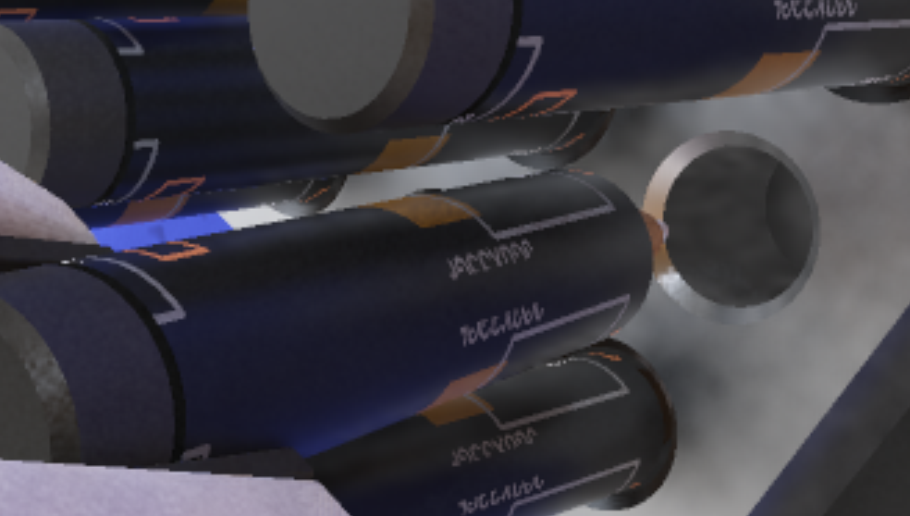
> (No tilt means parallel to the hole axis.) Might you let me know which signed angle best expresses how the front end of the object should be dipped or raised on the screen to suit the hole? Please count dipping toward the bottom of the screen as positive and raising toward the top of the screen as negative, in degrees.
+2°

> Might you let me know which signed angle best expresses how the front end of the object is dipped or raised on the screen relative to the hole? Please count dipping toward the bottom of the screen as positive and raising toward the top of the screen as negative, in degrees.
-2°

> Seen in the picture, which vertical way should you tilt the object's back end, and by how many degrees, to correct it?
Up, 2°

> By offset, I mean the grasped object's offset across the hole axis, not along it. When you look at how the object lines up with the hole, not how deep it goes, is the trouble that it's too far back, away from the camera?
Yes

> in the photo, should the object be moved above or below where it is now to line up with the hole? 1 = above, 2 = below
2

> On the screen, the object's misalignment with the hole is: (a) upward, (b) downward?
(a) upward

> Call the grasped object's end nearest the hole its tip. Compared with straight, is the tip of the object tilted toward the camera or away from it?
The tip is tilted 10° away from the camera.

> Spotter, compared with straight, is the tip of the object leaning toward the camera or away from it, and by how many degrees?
Away from the camera, 10°
